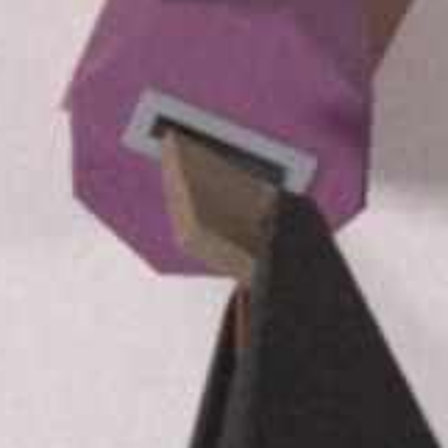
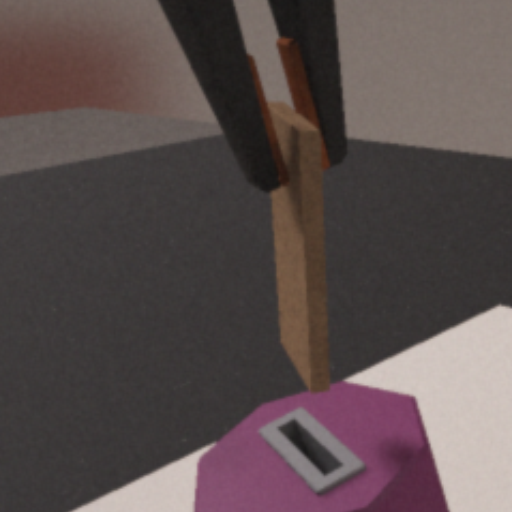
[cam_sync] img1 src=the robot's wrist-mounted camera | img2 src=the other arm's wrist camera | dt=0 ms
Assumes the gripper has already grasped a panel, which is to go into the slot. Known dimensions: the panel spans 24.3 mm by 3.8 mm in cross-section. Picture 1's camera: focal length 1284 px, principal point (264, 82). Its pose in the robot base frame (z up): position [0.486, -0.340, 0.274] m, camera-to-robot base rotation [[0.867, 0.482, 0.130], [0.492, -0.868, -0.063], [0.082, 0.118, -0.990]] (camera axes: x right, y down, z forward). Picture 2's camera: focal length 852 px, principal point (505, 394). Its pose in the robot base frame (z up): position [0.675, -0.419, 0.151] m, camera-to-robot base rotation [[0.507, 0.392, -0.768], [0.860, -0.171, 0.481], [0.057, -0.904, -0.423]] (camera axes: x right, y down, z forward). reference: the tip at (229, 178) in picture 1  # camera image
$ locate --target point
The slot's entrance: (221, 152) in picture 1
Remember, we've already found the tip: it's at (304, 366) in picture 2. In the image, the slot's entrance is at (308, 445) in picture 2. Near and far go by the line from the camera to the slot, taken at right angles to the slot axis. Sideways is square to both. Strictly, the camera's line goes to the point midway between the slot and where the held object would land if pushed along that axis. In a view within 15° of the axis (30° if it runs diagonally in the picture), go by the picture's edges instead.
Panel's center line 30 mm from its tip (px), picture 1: (252, 233)
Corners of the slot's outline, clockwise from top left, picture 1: (158, 112), (294, 169), (282, 192), (147, 135)
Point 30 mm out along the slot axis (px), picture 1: (207, 238)
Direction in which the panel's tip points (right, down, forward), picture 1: [-0.13, -0.17, 0.98]
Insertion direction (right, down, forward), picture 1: [0.04, -0.37, 0.93]
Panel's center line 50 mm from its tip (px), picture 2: (291, 122)
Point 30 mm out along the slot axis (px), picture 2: (263, 330)
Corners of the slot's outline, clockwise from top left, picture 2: (276, 428), (294, 418), (344, 465), (324, 476)
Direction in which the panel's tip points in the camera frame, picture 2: [-0.07, 0.87, 0.49]
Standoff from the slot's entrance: 19 mm
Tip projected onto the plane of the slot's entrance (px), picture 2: (330, 435)
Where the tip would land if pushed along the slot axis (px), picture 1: (236, 128)

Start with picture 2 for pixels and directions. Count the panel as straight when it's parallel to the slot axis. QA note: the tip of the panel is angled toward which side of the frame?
Left

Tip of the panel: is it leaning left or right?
Left.

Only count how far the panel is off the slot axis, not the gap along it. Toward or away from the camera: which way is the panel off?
Away from the camera

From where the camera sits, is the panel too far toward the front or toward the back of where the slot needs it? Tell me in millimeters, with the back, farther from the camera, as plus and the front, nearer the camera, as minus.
+1 mm

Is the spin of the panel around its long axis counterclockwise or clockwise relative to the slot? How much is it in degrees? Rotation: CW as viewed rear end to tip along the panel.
Clockwise, 10°

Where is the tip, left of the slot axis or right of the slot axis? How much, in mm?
Right, 5 mm

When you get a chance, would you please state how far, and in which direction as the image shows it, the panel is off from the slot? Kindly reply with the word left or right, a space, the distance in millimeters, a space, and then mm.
right 5 mm

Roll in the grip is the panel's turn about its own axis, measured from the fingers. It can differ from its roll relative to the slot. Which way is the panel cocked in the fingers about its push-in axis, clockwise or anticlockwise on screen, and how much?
clockwise, 14°
